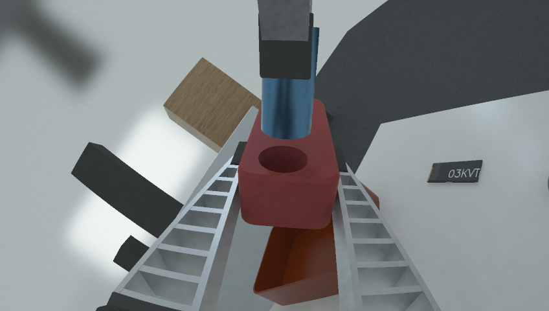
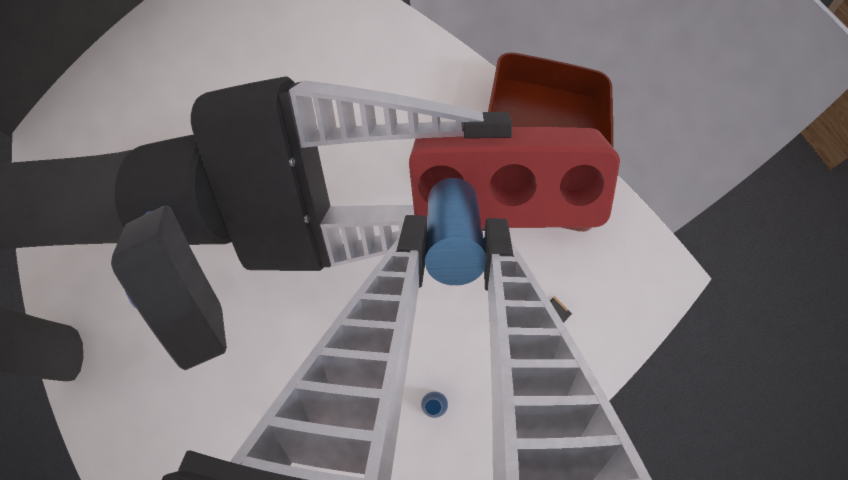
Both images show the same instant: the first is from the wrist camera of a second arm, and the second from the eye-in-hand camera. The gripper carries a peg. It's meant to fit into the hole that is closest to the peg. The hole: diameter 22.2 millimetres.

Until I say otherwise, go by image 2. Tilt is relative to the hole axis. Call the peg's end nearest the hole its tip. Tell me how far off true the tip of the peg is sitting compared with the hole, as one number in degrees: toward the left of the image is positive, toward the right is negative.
3°

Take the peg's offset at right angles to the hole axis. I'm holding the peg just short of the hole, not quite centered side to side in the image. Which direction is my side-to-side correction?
Leftward.
